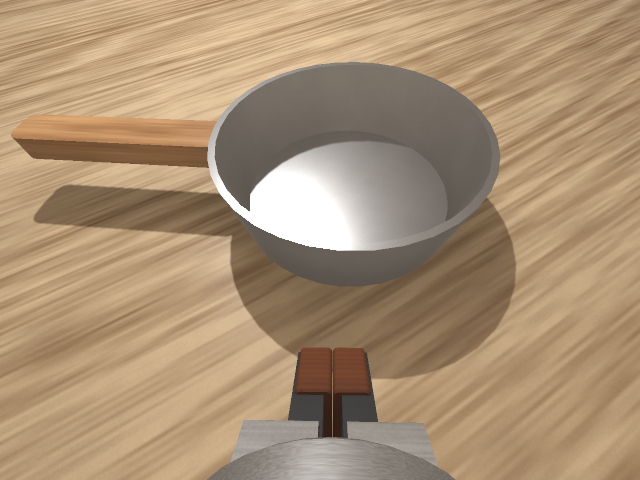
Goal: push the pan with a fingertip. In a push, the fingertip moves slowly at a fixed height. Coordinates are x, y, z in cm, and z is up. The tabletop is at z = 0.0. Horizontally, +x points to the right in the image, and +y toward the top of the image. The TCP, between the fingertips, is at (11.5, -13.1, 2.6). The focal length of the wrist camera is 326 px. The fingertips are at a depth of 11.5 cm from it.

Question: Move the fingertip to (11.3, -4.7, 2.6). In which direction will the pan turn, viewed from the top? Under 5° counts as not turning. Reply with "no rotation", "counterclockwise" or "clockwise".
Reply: no rotation

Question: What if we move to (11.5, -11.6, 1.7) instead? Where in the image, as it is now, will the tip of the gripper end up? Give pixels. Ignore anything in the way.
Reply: (330, 343)

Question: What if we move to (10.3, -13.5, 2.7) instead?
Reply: (297, 388)

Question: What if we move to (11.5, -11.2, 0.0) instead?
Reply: (330, 347)

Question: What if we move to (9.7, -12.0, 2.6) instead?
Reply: (283, 348)
